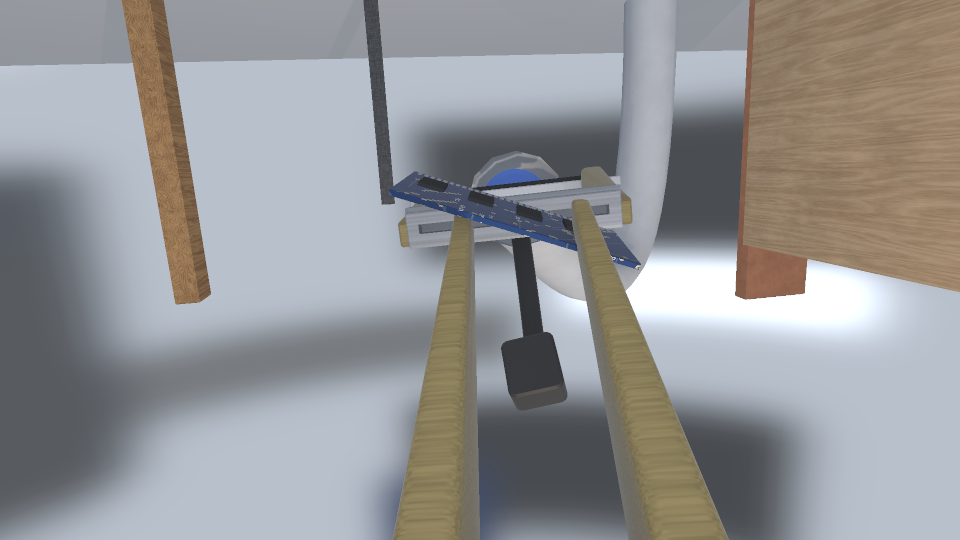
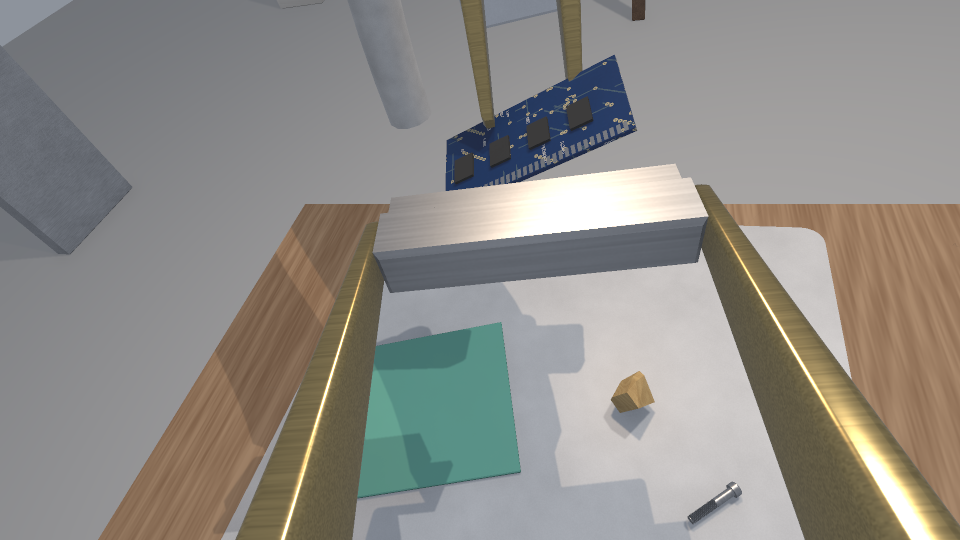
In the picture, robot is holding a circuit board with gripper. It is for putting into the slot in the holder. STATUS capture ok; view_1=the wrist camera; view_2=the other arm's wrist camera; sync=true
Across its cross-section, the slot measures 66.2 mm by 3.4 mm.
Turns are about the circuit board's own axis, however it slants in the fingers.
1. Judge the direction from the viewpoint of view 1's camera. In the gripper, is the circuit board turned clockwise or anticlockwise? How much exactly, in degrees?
Clockwise, 23°

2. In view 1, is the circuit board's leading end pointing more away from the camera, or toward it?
Away
